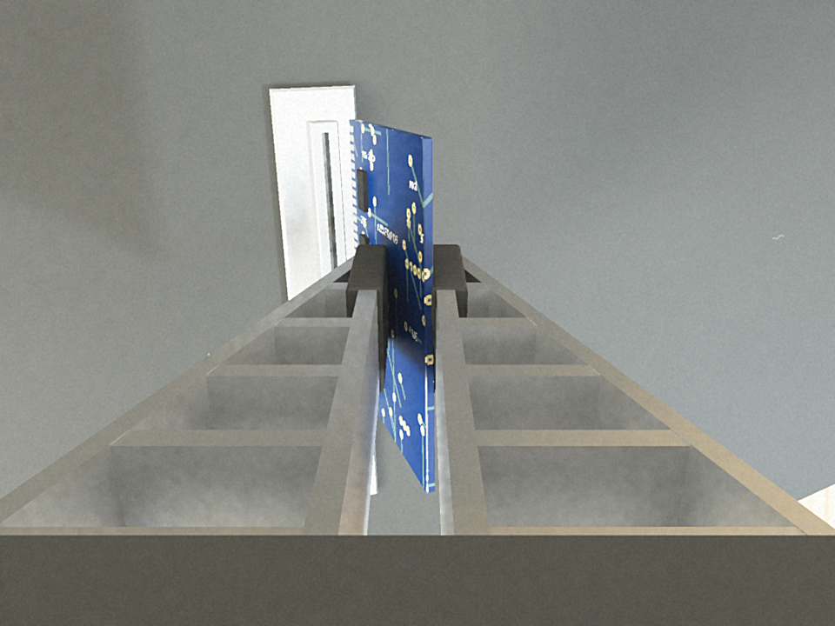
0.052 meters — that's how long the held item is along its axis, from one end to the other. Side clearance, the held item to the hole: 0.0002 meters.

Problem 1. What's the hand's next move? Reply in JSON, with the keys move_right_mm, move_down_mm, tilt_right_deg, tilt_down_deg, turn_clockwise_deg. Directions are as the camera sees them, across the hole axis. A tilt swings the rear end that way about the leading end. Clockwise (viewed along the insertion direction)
{"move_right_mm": 0.4, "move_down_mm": 5.3, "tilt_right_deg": 0, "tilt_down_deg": 0, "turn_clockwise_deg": -1}
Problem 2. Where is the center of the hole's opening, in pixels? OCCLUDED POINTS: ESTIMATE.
(333, 251)
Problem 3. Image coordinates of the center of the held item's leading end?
(357, 258)
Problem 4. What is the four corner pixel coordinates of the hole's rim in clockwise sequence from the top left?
(321, 135), (329, 135), (344, 357), (337, 358)
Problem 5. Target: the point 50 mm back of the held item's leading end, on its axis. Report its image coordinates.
(425, 325)
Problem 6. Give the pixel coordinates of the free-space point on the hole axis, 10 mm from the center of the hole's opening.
(341, 260)
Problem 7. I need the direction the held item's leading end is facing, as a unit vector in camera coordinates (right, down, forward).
[-0.31, -0.28, 0.91]
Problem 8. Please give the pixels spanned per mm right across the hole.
3.6
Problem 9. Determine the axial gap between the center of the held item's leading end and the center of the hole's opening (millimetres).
31 mm
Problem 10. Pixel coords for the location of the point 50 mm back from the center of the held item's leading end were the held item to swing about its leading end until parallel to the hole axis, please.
(425, 325)
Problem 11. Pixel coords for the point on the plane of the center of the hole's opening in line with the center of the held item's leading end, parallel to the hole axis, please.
(331, 233)
